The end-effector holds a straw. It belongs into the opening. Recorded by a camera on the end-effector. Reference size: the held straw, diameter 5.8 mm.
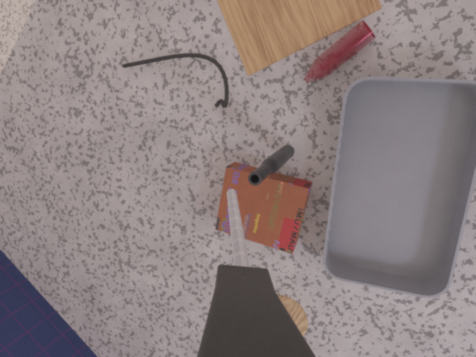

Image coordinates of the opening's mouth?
(254, 178)
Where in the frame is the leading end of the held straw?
(231, 193)
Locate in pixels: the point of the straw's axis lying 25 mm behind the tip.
(233, 206)
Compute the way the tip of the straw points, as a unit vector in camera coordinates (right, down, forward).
[-0.05, -0.26, 0.96]
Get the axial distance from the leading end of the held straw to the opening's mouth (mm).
45
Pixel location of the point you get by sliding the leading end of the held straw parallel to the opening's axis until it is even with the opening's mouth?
(251, 177)
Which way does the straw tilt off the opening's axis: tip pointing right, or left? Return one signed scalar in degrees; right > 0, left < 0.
-21.8
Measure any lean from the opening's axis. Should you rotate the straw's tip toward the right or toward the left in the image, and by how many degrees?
Toward the right, 21.8°
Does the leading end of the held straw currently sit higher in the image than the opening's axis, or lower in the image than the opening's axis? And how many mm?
1 mm higher
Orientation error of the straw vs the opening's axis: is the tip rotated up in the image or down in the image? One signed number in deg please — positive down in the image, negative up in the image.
-1.3
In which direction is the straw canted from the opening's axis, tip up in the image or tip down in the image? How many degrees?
1.3 deg up
